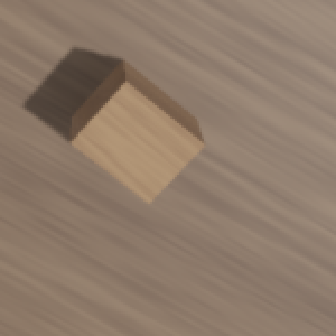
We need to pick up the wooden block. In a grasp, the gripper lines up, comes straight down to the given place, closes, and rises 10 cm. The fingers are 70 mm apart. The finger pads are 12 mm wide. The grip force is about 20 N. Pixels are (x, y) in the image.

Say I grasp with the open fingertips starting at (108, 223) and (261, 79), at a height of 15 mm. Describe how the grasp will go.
It's held firmly, and lifts cleanly.
